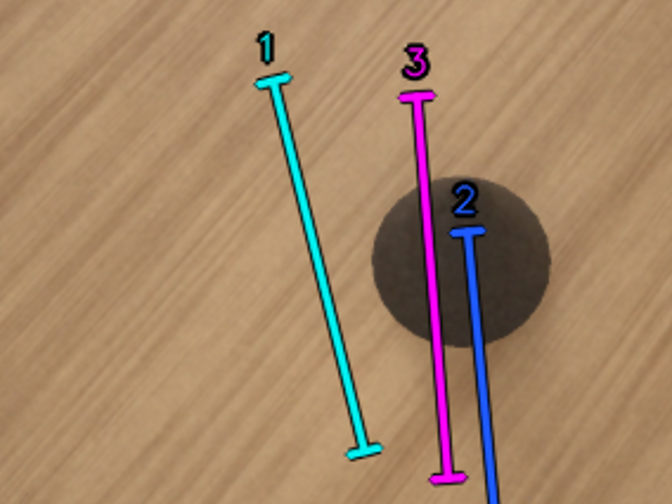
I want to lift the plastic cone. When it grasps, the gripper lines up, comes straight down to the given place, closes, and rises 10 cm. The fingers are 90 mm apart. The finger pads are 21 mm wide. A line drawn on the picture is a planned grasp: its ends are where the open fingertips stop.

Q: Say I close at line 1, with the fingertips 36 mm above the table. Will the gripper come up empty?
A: Yes.
